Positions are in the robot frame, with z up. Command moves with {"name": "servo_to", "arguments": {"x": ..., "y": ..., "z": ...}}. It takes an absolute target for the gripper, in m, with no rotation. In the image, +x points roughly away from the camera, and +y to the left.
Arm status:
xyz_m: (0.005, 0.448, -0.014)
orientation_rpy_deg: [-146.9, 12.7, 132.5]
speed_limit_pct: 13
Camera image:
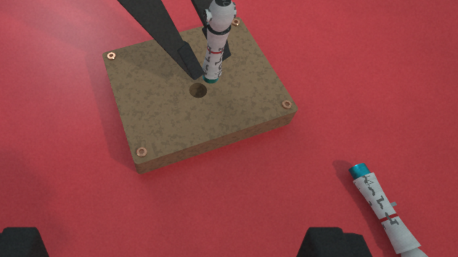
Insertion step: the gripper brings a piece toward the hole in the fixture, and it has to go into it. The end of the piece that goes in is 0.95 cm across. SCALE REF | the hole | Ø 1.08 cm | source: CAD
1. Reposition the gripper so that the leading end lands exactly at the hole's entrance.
{"name": "servo_to", "arguments": {"x": 0.000, "y": 0.454, "z": -0.022}}
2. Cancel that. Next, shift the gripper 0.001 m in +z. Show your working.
Now at (0.005, 0.448, -0.014)
Move by (0.000, 0.000, 0.001)
x: 0.005 + 0.000 = 0.005
y: 0.448 + 0.000 = 0.448
z: -0.014 + 0.001 = -0.013
=> {"name": "servo_to", "arguments": {"x": 0.005, "y": 0.448, "z": -0.013}}
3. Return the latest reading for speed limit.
13%
